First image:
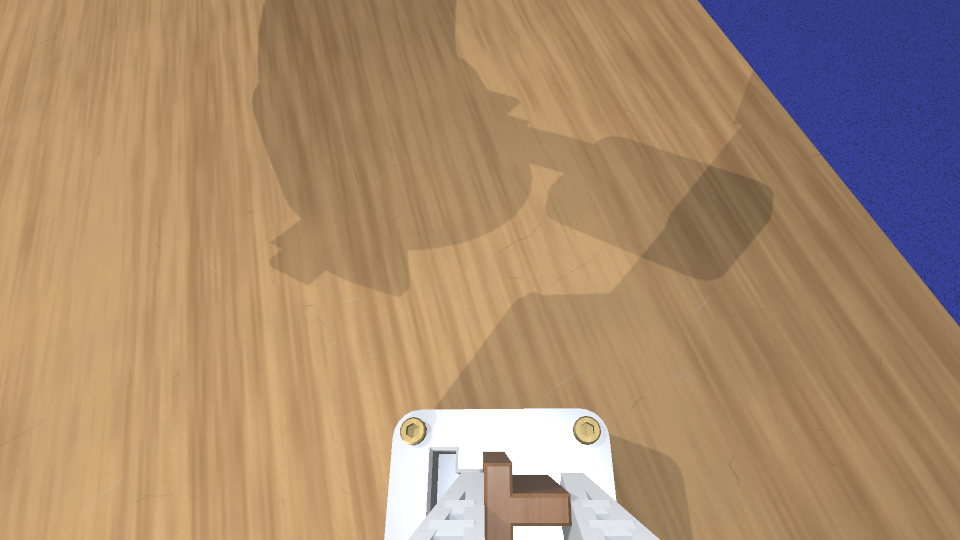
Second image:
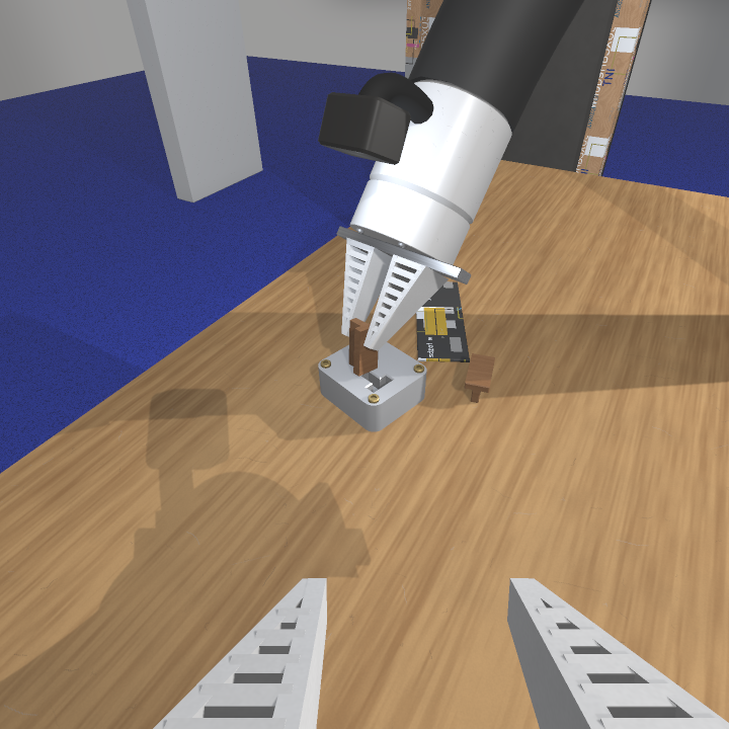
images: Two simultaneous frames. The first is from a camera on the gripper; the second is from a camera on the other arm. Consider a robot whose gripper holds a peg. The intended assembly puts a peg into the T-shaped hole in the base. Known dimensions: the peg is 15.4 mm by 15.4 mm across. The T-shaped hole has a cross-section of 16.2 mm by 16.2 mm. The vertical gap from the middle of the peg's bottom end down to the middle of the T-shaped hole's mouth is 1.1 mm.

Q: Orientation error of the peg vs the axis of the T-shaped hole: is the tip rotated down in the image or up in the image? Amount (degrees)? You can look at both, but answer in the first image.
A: Up, 9°
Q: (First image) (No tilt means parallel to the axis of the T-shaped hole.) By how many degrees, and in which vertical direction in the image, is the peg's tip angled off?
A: 9° up
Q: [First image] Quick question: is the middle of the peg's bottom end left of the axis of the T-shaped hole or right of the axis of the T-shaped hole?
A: Right
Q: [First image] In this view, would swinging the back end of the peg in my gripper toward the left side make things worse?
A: No
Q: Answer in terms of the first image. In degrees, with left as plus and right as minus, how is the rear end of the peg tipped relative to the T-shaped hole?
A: -5°
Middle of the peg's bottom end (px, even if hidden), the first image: (515, 485)
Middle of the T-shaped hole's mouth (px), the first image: (463, 485)
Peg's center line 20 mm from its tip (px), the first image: (522, 499)
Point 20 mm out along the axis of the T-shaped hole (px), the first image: (452, 482)
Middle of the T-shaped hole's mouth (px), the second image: (373, 378)
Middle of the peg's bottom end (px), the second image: (359, 368)
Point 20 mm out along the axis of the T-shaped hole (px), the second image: (373, 353)
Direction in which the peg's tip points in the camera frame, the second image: [-0.05, 0.87, 0.50]
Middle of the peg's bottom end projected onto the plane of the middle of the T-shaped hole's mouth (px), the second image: (359, 369)
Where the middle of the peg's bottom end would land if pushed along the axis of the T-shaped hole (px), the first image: (515, 485)
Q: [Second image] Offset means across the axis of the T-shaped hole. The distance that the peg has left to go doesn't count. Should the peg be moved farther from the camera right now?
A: No
